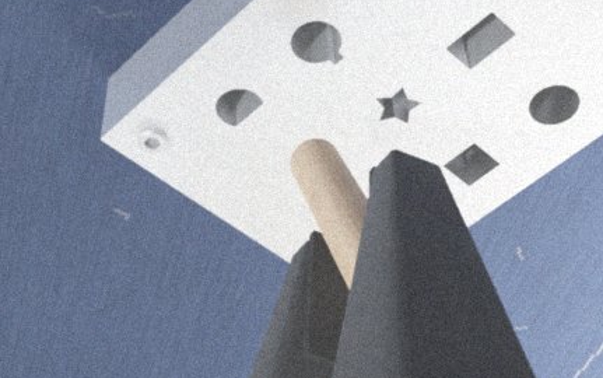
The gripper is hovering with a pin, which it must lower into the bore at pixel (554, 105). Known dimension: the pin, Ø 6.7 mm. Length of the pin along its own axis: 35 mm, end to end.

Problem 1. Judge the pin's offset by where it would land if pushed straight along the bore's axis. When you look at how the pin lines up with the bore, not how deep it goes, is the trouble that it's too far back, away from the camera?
No
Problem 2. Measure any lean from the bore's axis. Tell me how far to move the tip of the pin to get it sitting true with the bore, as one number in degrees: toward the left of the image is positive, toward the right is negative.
-13°
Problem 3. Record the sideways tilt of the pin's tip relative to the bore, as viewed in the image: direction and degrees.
Left, 13°
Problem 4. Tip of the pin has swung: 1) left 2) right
1
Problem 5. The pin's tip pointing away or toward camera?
away
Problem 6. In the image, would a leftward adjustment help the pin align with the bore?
No
